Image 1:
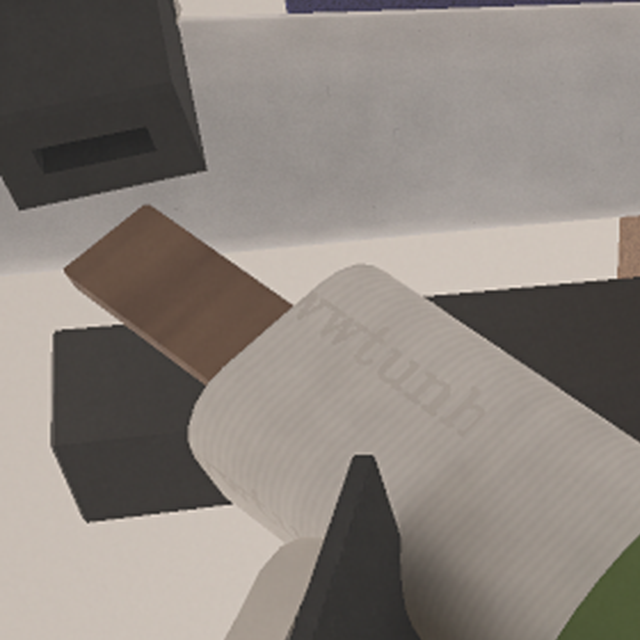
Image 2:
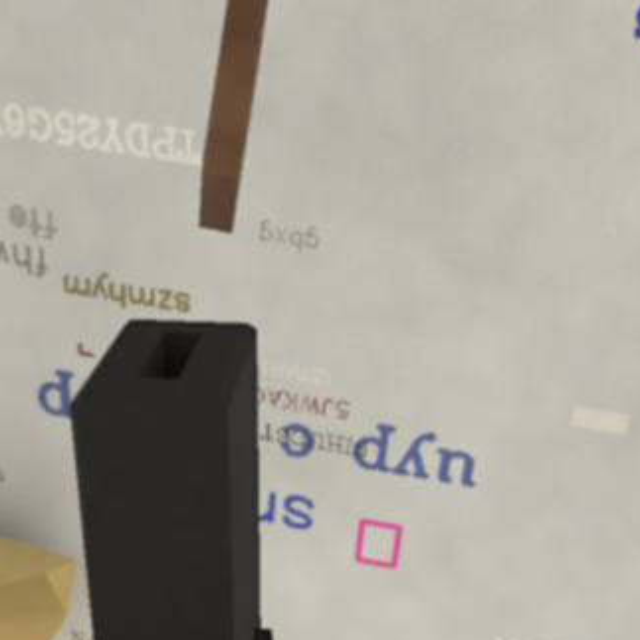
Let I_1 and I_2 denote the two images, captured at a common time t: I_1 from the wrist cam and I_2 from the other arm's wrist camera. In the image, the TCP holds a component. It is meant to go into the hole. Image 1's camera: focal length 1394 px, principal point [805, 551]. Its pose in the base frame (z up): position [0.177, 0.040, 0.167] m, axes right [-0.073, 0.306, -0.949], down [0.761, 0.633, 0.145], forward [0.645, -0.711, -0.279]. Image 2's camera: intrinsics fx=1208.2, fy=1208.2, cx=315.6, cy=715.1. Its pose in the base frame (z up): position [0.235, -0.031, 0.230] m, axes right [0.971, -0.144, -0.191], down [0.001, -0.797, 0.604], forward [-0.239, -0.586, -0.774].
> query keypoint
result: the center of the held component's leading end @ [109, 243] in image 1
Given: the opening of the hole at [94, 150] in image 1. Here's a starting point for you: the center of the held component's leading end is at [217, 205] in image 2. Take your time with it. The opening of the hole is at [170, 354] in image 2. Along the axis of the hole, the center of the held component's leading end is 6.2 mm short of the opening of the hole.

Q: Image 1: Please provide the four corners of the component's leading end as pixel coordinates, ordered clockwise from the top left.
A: [60, 269], [146, 201], [157, 218], [72, 286]

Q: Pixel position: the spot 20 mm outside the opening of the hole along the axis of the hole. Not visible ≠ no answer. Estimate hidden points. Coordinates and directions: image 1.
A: [119, 364]

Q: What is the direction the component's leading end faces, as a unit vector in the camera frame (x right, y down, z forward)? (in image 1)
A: [-0.79, -0.53, 0.29]

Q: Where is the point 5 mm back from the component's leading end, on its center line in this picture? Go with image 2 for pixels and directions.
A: [237, 80]

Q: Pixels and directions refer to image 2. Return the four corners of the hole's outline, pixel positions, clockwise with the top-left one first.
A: [164, 331], [201, 333], [178, 379], [136, 377]

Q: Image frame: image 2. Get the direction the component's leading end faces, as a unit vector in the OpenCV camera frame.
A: [-0.16, 0.99, 0.04]

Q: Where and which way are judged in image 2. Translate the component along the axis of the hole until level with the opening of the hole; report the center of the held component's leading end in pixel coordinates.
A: [221, 359]

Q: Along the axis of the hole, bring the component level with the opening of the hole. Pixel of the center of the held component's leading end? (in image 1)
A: [102, 183]

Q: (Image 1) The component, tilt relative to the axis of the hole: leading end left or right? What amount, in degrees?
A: 32 degrees left

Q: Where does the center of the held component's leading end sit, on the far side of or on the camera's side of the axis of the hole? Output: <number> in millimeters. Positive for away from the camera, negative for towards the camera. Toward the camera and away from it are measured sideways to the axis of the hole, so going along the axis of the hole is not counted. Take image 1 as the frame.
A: 2.3

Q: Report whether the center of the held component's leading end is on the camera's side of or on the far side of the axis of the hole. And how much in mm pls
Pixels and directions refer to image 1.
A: 2.3 mm to the far side

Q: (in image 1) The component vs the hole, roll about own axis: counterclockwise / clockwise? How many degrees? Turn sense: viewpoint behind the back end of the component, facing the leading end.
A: 8 degrees counterclockwise

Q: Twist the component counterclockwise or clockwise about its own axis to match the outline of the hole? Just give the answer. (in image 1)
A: clockwise
